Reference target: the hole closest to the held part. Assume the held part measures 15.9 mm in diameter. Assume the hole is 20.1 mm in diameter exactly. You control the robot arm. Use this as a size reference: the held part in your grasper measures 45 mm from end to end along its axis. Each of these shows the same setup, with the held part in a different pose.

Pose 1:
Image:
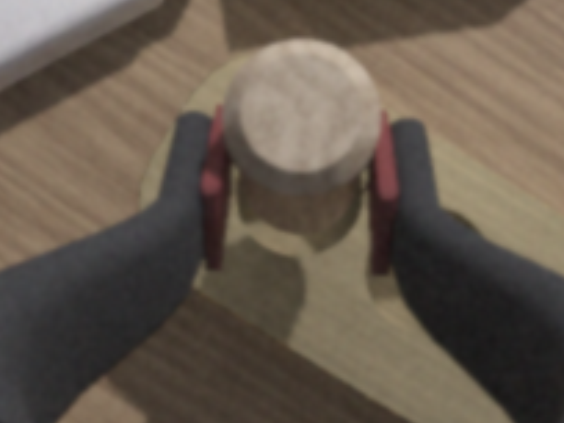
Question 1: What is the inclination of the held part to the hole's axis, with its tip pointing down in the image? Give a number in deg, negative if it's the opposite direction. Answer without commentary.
0
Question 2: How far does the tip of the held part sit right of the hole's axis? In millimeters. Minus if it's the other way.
0.0
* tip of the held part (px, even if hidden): [299, 181]
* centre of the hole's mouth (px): [299, 190]
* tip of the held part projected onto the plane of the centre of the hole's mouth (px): [299, 190]

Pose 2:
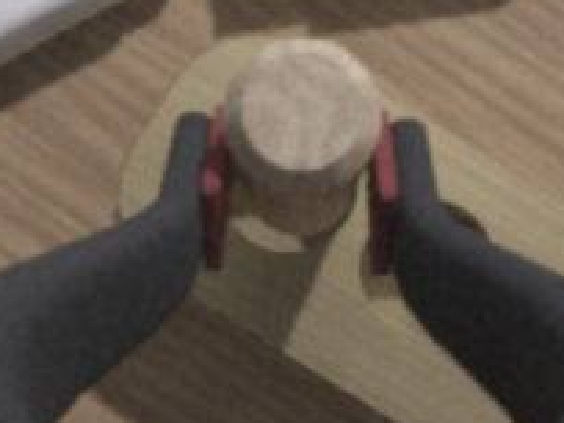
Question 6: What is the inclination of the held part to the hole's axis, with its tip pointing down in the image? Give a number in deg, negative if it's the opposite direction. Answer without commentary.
0
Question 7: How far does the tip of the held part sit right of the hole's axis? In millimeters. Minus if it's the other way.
1.4
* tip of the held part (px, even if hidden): [298, 182]
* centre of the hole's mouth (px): [289, 182]
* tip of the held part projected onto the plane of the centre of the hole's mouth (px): [298, 183]
